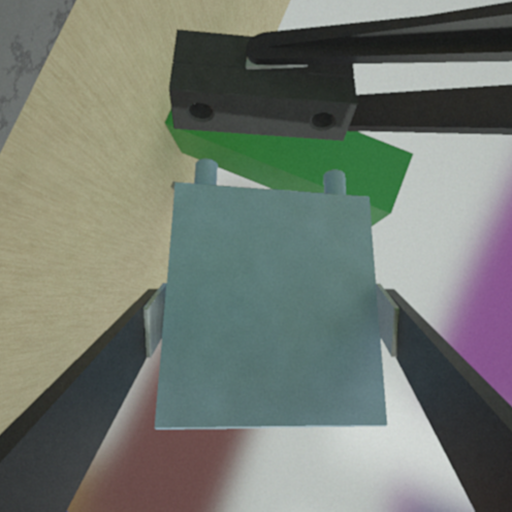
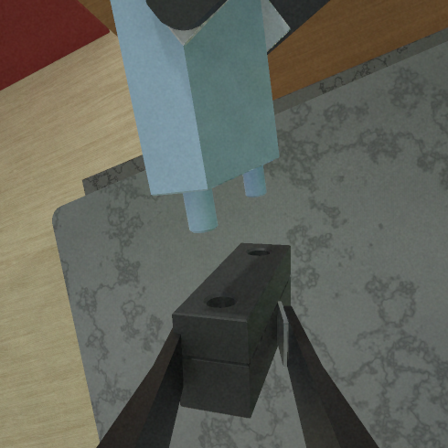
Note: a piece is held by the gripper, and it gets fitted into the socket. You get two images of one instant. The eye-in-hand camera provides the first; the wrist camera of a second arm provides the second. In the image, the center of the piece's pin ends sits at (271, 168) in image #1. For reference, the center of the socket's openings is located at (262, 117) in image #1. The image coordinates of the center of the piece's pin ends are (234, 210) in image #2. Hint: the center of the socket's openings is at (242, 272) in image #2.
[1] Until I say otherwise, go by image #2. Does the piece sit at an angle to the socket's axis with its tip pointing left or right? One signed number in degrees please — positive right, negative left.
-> 6

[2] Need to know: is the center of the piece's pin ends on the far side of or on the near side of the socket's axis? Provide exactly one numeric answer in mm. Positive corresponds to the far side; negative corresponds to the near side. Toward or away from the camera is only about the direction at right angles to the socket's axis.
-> -2.9

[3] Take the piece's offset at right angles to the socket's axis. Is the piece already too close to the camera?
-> Yes

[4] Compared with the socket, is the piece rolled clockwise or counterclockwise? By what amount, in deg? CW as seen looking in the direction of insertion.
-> clockwise, 4 degrees

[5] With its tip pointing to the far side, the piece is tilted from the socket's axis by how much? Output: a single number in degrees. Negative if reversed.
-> -1

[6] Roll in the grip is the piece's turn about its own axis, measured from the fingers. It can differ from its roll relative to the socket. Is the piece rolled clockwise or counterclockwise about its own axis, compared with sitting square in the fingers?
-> clockwise
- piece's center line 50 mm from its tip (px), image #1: (271, 322)
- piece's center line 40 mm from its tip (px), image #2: (211, 62)
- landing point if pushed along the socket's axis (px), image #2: (237, 275)
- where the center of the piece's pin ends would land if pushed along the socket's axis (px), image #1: (271, 119)
